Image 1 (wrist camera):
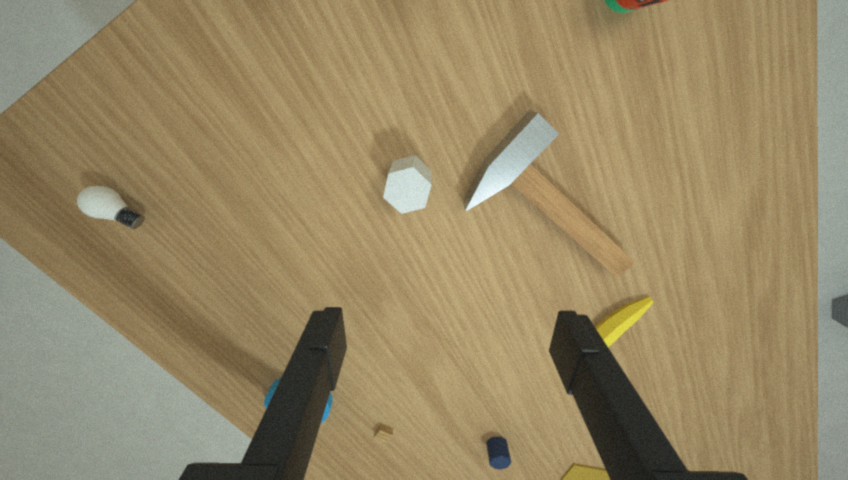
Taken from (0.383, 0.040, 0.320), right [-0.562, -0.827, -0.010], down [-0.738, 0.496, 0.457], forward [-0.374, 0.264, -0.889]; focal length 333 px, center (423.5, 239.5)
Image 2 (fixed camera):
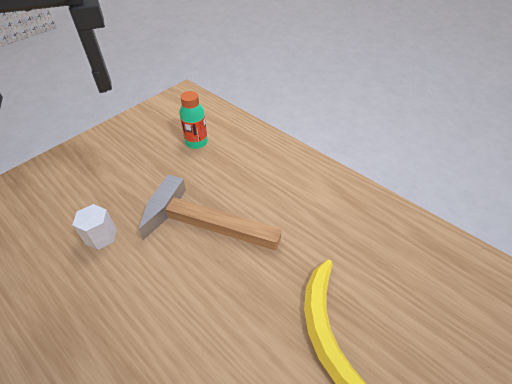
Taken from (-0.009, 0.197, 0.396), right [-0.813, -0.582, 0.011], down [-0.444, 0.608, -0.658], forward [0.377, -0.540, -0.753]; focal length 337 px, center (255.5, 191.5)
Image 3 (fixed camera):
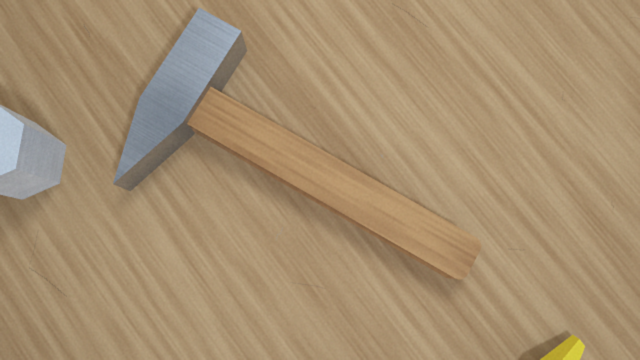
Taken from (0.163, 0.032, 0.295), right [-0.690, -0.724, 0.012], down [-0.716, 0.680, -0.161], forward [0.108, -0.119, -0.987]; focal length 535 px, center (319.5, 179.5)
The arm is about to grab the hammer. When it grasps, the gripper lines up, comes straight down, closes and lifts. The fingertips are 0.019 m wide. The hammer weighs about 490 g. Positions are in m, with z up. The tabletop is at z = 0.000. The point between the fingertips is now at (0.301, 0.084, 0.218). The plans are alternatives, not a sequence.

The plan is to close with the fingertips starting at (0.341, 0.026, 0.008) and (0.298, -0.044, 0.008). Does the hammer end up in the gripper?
No

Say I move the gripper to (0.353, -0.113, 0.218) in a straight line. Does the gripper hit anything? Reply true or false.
false

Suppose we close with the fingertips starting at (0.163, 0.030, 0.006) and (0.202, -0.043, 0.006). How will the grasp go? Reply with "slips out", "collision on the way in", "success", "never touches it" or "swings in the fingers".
swings in the fingers
